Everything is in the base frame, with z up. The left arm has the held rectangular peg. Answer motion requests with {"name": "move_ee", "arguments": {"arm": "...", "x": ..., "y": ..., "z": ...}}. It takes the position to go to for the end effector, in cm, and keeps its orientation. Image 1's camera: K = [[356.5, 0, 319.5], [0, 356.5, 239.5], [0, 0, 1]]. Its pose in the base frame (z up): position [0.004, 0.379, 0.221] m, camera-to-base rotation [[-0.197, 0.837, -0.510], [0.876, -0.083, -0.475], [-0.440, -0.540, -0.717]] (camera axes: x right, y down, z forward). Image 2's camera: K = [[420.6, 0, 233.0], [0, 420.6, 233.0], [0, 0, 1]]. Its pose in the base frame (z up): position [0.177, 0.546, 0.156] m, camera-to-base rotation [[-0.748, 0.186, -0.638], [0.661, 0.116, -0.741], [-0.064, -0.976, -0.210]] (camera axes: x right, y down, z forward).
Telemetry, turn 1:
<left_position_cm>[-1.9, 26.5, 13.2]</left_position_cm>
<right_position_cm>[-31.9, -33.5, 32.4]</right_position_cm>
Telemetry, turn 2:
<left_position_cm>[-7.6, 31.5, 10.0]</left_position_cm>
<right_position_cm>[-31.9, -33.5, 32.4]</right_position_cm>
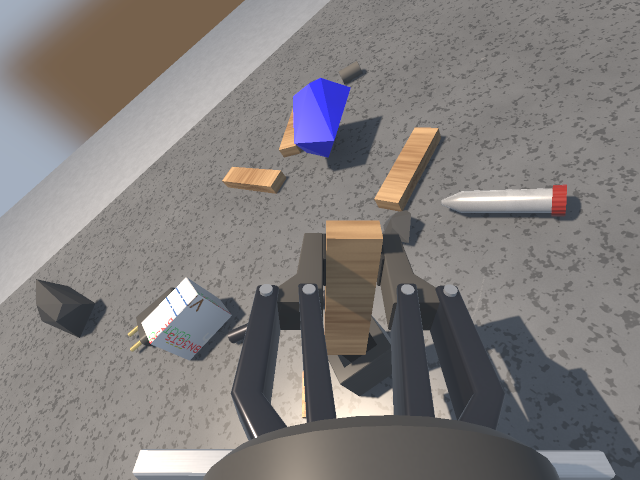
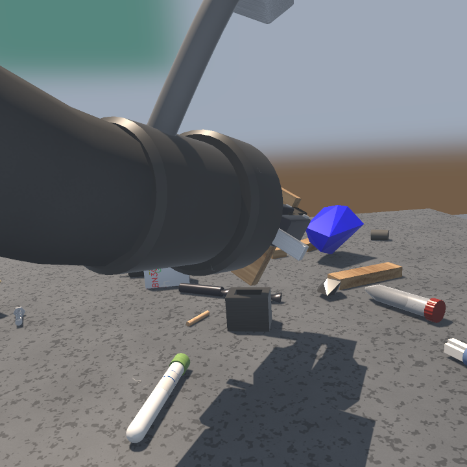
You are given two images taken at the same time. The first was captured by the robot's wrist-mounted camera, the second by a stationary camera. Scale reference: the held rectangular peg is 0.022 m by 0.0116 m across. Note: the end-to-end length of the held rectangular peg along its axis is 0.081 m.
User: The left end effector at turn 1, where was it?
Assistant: [-1.9, 26.5, 13.2]
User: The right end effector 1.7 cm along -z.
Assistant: {"name": "move_ee", "arguments": {"arm": "right", "x": -31.9, "y": -33.5, "z": 30.7}}
